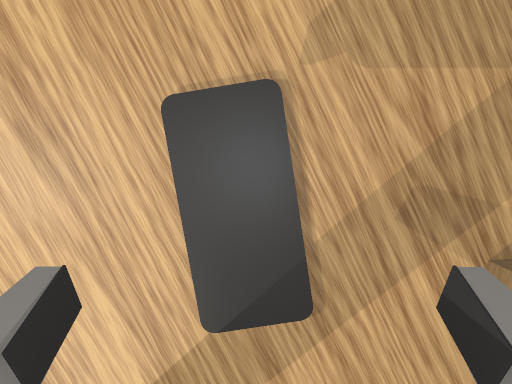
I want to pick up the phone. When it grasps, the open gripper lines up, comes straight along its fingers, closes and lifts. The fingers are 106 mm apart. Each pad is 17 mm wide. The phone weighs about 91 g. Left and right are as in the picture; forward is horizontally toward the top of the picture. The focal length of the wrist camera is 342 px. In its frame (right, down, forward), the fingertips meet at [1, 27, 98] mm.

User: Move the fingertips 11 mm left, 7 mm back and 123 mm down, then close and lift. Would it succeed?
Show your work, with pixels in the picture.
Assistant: Open fingertips: [160, 223] and [323, 223]
Their height above the table: 9 mm
Way in: clear.
The fingers overlap it by 5 mm from their tips.
Width at the pads: 78 mm
Once gripped, the pads press on it about 15° from head-on.
Weight: about 91 g
Center of mass: [239, 210]
The pads can hold that.
Answer: Yes.

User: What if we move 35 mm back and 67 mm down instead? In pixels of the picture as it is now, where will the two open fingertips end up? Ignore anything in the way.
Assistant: [151, 301] and [365, 302]
